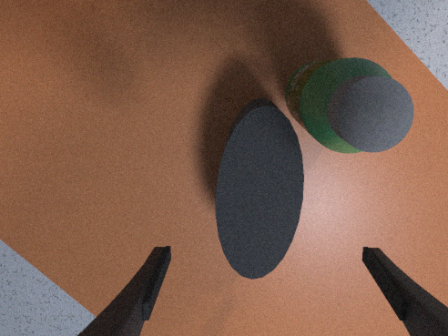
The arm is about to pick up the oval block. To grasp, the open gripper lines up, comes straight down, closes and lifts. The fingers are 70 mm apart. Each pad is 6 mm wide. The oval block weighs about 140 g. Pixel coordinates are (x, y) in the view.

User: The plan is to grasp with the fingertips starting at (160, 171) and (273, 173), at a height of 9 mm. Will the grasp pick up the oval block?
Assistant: No
